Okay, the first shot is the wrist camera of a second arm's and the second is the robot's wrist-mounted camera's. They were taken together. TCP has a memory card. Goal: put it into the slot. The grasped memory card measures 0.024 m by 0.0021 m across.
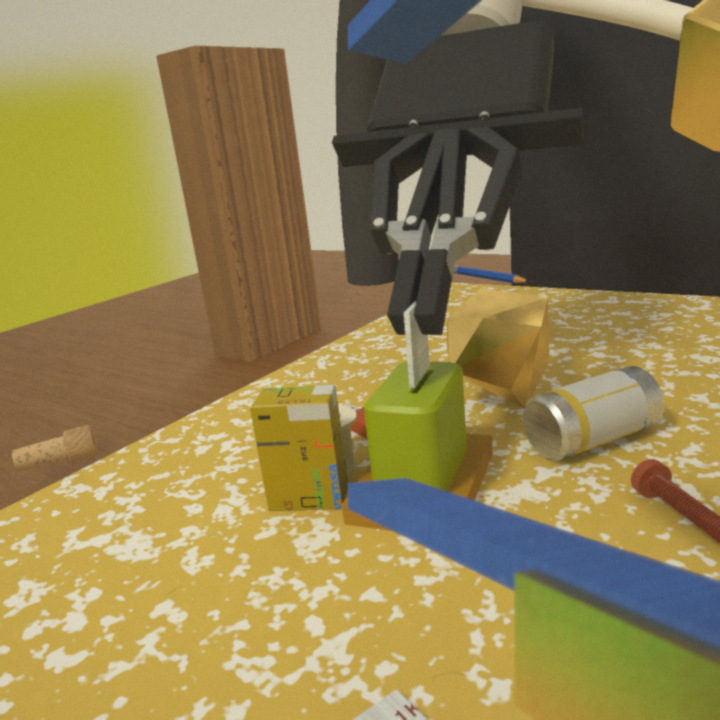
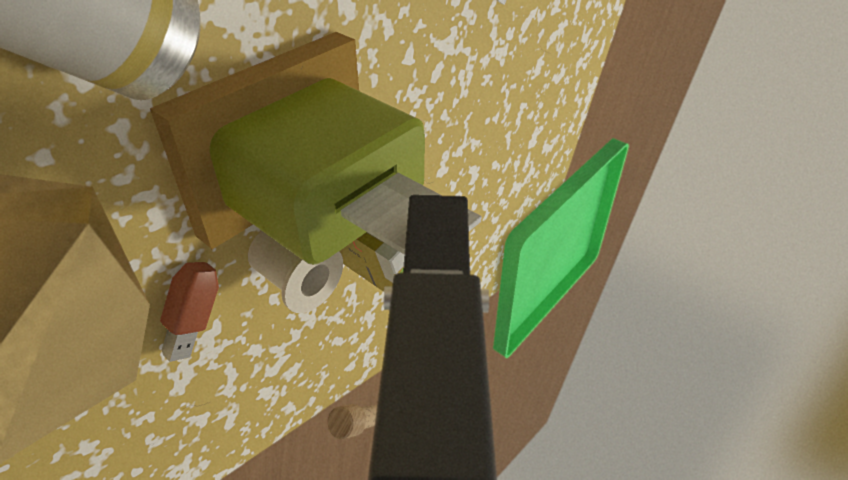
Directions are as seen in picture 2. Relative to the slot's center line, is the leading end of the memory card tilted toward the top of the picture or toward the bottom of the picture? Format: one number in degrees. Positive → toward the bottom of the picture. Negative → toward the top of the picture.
0.6

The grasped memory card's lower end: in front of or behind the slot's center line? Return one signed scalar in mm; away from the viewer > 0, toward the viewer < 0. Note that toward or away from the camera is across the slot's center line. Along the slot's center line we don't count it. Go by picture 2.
0

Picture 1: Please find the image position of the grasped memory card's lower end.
(420, 376)

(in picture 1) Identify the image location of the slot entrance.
(421, 381)

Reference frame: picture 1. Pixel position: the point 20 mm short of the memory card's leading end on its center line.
(417, 331)

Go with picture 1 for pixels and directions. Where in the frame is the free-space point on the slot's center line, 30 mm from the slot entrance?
(416, 312)

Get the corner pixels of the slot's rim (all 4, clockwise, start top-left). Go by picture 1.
(426, 370), (432, 370), (416, 392), (410, 392)

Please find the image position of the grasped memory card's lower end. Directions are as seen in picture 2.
(370, 193)

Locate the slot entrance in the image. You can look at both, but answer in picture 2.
(367, 188)

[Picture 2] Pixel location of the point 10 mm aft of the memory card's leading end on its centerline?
(395, 207)

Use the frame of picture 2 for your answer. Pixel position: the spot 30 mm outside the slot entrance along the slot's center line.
(445, 233)

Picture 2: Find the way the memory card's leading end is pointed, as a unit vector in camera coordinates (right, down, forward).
[-0.76, -0.44, 0.48]

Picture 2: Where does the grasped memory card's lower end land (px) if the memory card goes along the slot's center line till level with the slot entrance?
(366, 191)

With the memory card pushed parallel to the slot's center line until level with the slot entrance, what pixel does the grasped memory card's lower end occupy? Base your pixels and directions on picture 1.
(420, 380)
